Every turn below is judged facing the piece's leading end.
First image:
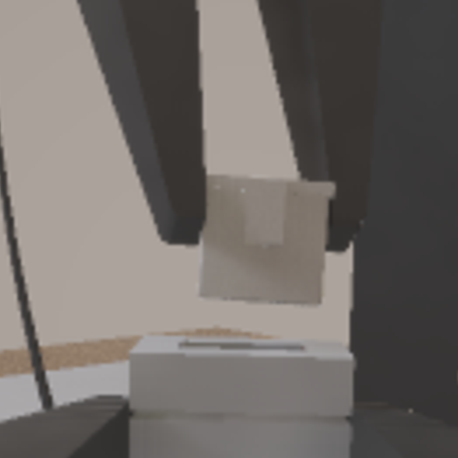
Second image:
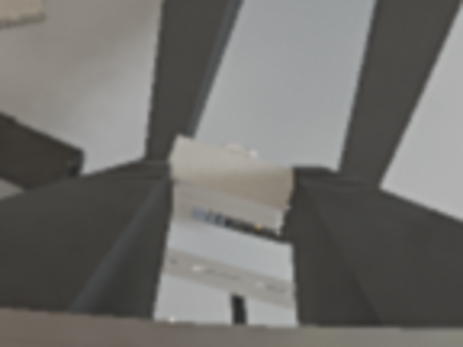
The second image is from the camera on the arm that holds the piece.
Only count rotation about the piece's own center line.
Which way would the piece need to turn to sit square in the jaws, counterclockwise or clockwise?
clockwise
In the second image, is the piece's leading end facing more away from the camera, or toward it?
away
